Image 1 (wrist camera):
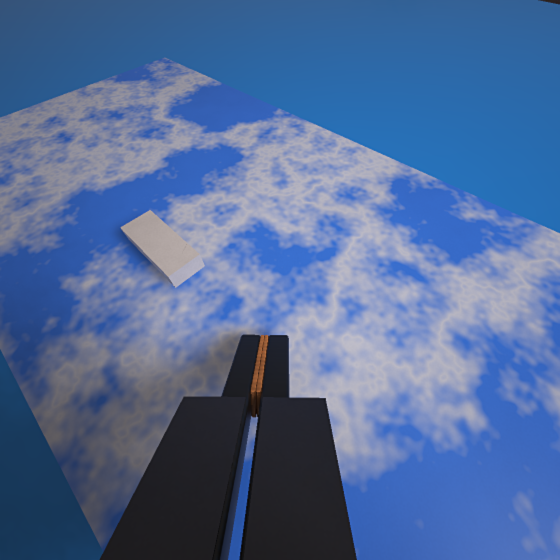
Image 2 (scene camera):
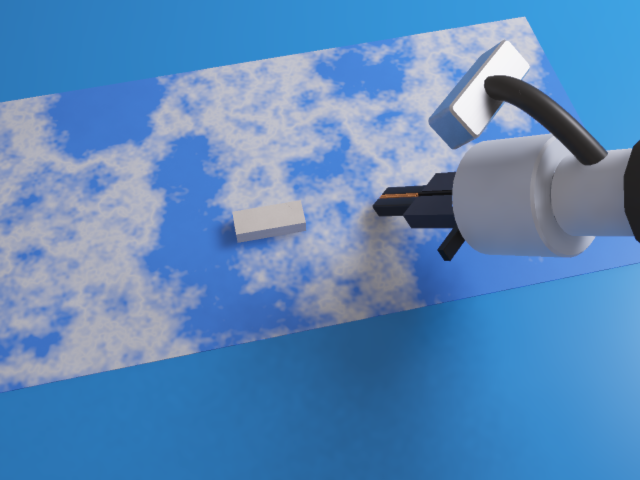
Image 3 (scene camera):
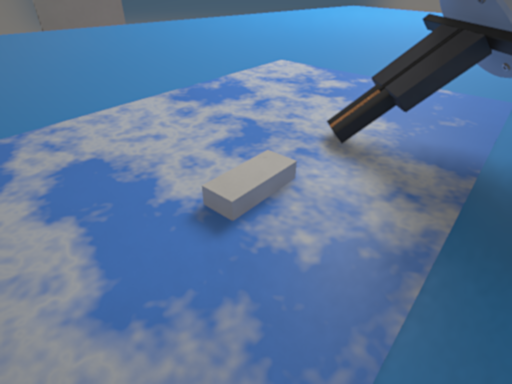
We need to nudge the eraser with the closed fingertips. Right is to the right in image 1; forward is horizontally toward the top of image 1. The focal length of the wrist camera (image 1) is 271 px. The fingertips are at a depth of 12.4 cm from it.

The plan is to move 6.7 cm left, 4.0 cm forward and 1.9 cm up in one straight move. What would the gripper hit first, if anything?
Nothing

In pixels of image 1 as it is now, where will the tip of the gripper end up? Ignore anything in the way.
(125, 252)

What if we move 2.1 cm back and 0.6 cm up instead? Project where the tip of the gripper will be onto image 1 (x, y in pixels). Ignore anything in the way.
(262, 392)
